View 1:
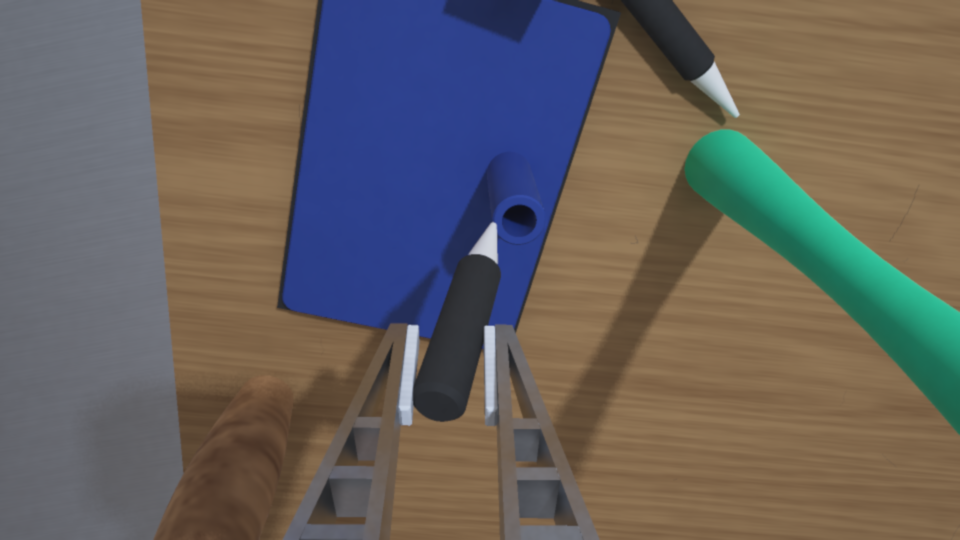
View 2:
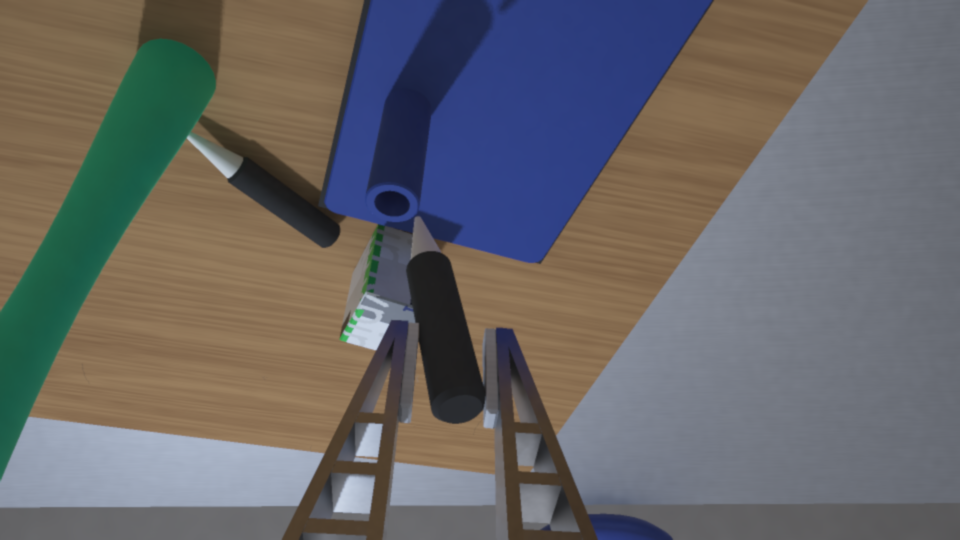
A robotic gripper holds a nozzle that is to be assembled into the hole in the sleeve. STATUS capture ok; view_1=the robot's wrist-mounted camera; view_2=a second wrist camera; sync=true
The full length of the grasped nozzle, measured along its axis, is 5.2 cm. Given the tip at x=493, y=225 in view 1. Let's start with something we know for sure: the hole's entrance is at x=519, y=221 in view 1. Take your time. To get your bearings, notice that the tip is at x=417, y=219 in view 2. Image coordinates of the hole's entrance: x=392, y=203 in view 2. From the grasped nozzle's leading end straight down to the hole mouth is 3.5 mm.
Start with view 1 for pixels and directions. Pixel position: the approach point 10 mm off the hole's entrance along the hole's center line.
x=523, y=238
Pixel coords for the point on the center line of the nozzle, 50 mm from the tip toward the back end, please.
x=440, y=395
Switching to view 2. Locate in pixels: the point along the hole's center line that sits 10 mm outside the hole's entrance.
x=386, y=237
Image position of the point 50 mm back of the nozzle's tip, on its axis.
x=457, y=398
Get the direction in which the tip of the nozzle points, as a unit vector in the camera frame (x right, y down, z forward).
[-0.19, -0.64, 0.74]
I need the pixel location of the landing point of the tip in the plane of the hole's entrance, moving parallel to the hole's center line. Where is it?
x=419, y=207
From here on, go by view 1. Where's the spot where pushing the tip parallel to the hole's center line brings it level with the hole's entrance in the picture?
x=492, y=219
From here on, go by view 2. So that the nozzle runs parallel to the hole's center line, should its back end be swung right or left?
Left
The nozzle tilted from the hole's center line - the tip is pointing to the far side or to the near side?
Far side
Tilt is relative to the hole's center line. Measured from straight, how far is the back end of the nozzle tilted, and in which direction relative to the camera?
12°, toward the camera
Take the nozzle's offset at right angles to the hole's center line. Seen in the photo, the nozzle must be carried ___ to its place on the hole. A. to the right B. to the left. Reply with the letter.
B
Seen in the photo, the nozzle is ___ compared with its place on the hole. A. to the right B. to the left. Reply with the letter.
A
